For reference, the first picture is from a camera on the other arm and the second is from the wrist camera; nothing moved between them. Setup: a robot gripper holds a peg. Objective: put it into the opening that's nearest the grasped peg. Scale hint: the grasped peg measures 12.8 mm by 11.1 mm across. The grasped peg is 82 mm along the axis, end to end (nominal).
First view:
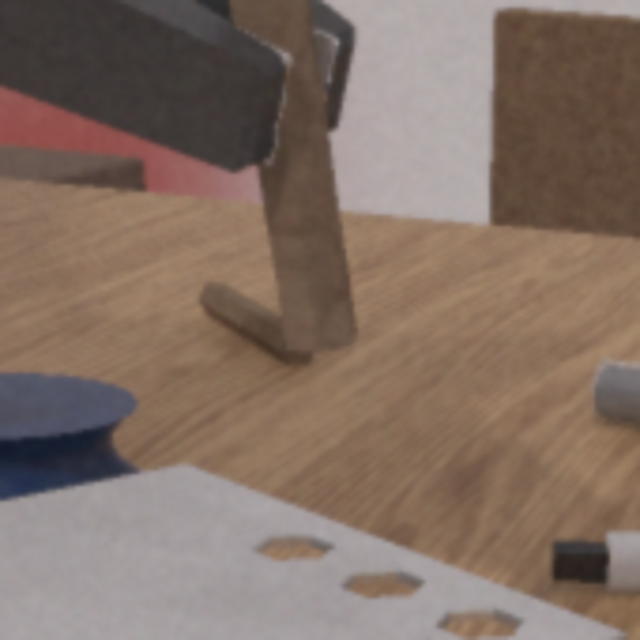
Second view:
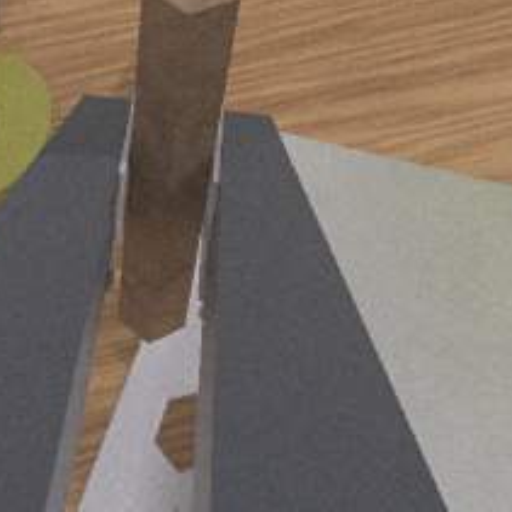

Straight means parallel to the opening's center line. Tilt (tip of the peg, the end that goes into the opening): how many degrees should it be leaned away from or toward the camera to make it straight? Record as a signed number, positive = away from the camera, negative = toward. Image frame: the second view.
-5°

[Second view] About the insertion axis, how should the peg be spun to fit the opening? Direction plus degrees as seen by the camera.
CW 15°

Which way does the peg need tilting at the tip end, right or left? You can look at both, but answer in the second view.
Right

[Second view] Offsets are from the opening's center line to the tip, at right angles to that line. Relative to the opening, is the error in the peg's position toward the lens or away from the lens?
Away from the lens

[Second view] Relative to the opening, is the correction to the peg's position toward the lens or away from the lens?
Toward the lens

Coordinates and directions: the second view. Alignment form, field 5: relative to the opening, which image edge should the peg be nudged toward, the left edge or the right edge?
Right edge
